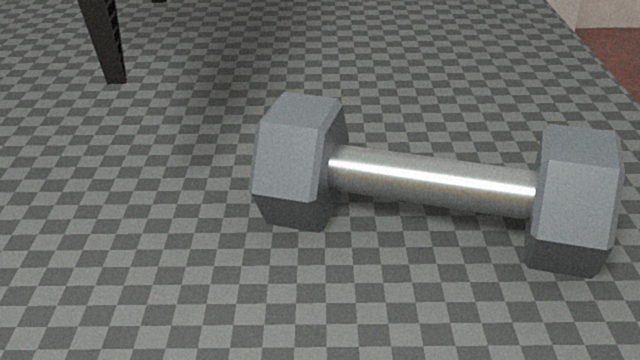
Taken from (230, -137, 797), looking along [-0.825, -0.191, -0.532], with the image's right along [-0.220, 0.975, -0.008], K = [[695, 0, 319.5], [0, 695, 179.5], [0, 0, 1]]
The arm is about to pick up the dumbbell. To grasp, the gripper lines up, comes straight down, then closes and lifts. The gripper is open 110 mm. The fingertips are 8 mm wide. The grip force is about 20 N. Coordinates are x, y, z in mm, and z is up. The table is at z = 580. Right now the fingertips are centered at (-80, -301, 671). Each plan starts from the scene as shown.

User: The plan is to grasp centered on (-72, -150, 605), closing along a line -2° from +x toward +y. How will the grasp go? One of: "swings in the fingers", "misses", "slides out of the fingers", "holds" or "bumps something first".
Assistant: holds

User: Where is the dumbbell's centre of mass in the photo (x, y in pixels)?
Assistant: (429, 180)

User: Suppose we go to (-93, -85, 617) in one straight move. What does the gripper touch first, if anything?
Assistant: The dumbbell
